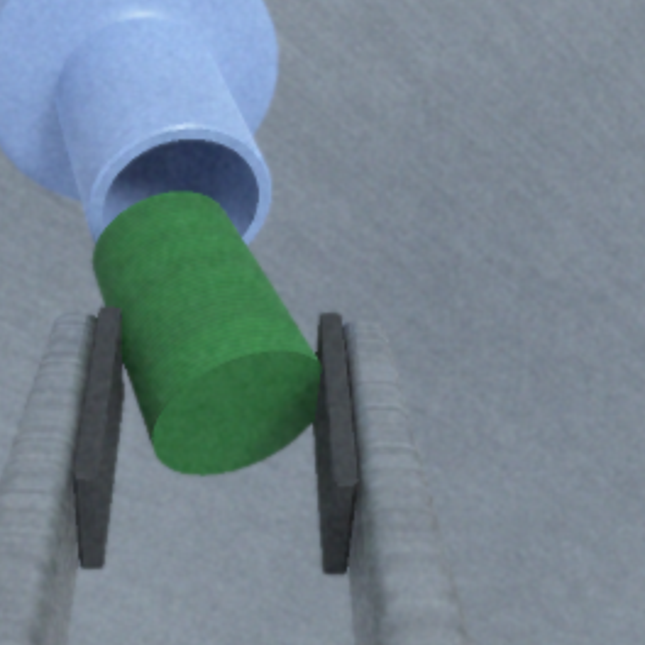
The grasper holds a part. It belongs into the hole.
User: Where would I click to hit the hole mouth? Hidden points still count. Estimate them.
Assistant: [181, 207]
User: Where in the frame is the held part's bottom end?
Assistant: [162, 247]
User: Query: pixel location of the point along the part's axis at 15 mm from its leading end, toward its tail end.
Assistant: [205, 339]
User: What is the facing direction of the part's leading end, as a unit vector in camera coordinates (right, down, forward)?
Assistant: [-0.36, -0.70, 0.62]
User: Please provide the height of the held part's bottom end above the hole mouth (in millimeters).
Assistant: 4.3
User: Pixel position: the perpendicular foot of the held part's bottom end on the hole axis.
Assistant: [189, 228]
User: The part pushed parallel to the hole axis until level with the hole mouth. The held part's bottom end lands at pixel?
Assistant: [154, 225]
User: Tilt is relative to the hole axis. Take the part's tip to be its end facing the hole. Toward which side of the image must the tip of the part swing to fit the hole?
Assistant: Right
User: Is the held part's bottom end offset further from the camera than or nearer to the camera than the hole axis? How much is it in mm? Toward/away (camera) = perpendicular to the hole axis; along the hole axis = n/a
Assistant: 1.2 mm further
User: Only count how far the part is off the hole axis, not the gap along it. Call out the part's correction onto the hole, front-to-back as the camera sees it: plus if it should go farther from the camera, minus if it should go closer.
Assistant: -1.2 mm
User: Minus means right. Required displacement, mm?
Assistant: -3.8 mm
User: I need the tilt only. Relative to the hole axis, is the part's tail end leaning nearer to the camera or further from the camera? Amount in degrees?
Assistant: 9° further
